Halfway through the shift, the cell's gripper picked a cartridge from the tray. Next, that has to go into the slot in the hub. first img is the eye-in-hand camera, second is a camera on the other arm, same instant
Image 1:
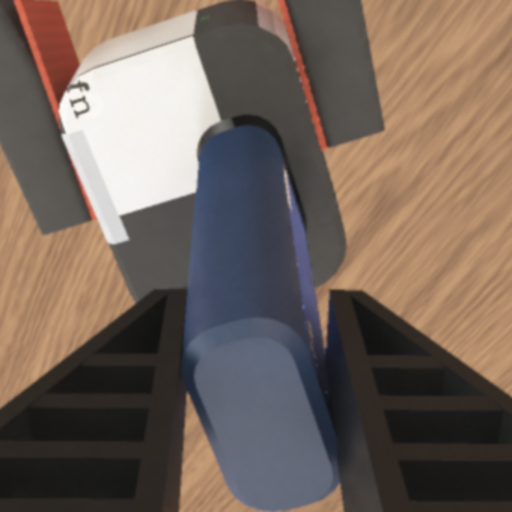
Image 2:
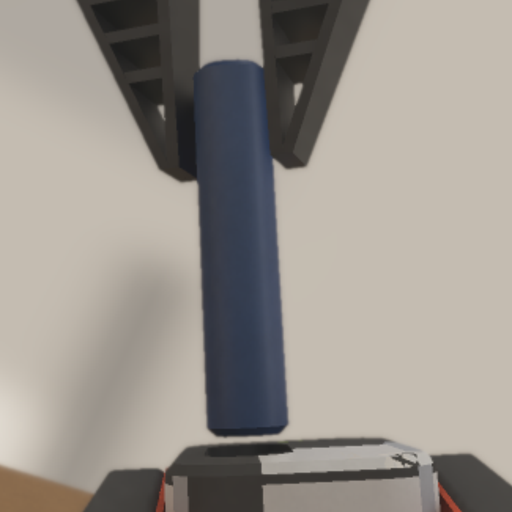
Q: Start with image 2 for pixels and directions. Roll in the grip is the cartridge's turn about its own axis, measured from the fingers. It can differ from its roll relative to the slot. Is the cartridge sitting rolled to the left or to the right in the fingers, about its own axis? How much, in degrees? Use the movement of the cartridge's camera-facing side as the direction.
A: 18.4° right
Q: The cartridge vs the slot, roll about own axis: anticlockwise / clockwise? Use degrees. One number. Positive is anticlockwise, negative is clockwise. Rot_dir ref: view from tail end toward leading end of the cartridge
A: 0.0
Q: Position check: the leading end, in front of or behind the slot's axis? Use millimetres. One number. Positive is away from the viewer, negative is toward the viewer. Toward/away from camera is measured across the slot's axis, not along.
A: -0.1
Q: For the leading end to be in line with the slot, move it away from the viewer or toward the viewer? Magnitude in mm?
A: 0.1 mm away
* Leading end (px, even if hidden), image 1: (253, 196)
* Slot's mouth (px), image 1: (252, 190)
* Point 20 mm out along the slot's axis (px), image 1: (255, 247)
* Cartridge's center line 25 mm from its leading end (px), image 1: (257, 272)
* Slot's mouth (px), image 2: (247, 449)
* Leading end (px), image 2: (247, 433)
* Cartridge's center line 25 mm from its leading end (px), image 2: (239, 273)
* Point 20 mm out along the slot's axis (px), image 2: (241, 320)
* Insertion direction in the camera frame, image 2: [0.04, 0.98, -0.21]
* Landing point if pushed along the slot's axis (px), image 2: (248, 449)
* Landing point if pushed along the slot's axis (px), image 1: (252, 190)
